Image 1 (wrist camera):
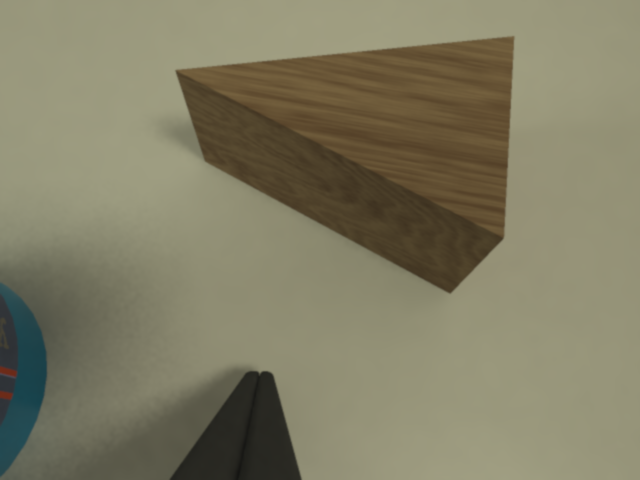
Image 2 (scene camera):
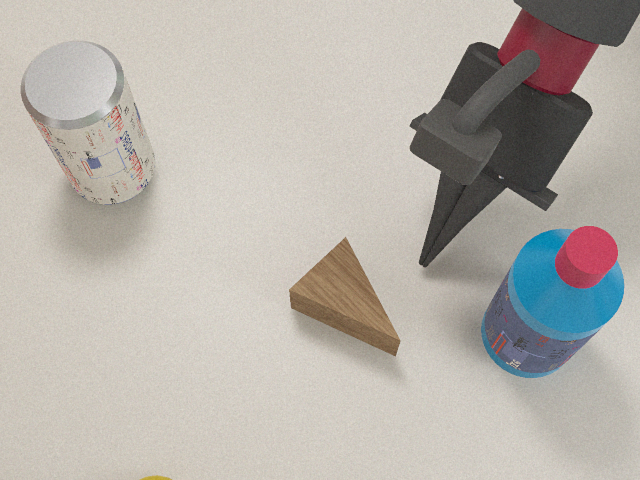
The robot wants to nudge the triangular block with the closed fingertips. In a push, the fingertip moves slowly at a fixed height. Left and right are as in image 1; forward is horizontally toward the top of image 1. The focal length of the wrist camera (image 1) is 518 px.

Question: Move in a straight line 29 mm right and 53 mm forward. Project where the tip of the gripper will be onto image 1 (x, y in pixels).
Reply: (370, 183)

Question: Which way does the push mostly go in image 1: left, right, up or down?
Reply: up

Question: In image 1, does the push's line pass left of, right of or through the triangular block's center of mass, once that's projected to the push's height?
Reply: Through it

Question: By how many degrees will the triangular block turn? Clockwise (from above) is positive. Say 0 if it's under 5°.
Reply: 0
